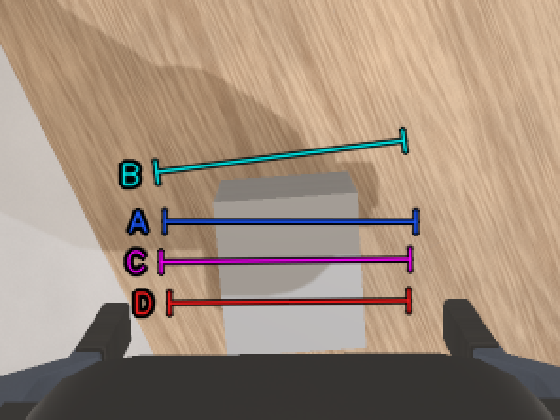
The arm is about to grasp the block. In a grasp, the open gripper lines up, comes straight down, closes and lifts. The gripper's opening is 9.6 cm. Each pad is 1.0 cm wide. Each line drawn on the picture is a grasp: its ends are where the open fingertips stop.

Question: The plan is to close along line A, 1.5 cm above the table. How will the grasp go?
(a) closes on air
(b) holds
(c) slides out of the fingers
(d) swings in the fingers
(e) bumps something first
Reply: b
